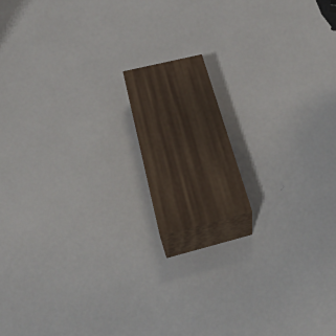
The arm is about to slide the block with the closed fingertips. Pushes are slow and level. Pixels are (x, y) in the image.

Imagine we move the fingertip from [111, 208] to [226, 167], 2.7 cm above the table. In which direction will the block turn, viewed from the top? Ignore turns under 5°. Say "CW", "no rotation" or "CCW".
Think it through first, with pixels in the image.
In the image, it goes mostly right.
The center of mass is at [185, 150]. Projected to the push's height, it's at [183, 142].
The push's line passes below the center of mass.
Pushing right, below the center of mass, turns it counterclockwise.
Answer: CCW
